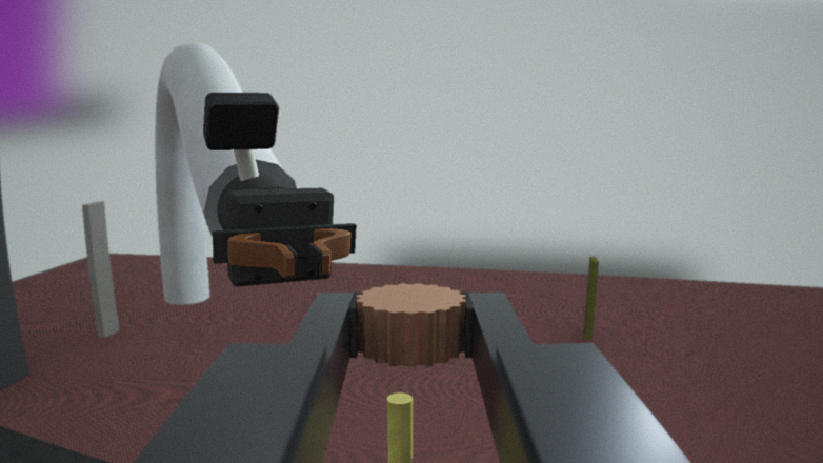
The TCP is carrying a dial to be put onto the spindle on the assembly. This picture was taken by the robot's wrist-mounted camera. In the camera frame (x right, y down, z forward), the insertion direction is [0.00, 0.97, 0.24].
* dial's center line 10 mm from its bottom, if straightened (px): (411, 310)
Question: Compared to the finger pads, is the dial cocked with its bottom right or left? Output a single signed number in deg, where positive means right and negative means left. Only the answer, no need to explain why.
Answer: 0
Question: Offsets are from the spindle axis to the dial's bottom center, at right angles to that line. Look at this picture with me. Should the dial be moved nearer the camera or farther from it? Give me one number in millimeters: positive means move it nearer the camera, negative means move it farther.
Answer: -3.2 mm
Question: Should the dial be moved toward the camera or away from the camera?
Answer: away from the camera
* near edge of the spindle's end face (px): (399, 404)
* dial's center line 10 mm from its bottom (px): (411, 310)
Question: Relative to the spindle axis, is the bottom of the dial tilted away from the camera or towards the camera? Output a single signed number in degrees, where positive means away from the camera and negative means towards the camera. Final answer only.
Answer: -1
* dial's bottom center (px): (411, 346)
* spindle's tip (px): (399, 398)
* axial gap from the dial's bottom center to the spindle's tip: 16.6 mm
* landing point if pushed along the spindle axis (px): (411, 403)
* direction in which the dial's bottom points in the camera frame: [0.00, 0.97, 0.23]
